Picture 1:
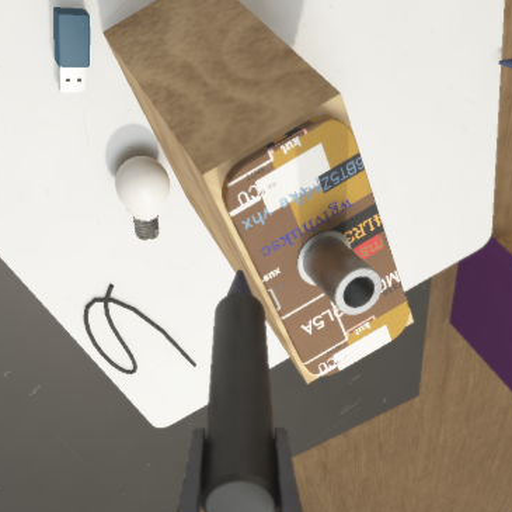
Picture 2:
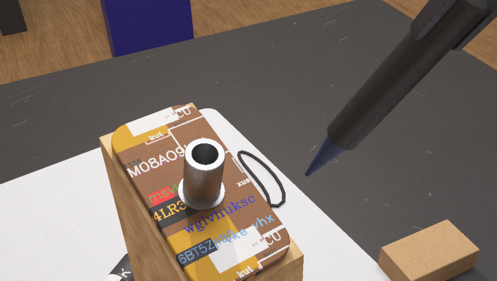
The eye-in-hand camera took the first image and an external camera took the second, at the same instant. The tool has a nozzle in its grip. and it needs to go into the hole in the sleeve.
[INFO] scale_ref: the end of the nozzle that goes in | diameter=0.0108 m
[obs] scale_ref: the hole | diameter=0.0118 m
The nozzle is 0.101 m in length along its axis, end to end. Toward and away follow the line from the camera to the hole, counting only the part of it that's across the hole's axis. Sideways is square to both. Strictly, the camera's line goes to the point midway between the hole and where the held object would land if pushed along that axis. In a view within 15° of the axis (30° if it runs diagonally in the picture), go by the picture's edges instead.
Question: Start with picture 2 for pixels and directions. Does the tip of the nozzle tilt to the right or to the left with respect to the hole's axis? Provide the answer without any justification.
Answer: left
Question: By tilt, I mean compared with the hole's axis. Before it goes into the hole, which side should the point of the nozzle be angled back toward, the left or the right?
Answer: It should be angled back toward the right.
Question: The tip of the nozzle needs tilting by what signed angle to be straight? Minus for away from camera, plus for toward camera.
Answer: -4°
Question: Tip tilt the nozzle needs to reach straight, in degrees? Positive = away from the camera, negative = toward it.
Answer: +4°
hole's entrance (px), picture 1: (359, 292)
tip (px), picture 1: (239, 272)
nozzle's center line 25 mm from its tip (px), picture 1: (239, 309)
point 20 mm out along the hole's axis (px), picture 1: (387, 319)
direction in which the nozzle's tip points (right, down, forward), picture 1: [0.00, -0.55, 0.84]
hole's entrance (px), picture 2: (204, 153)
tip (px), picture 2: (306, 174)
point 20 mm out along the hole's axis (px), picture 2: (207, 124)
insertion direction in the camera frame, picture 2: [-0.12, 0.62, 0.78]
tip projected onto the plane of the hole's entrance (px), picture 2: (306, 175)
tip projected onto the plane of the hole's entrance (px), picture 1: (239, 272)
